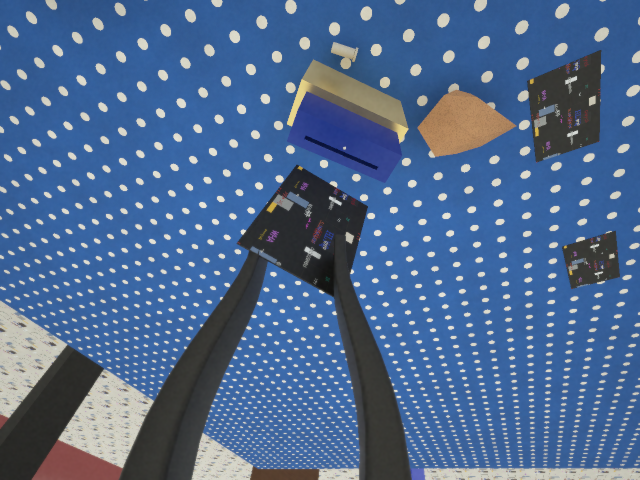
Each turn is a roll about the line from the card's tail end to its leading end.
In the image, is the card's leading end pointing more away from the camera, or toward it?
away
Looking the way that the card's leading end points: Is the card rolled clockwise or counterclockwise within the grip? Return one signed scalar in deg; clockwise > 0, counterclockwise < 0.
27
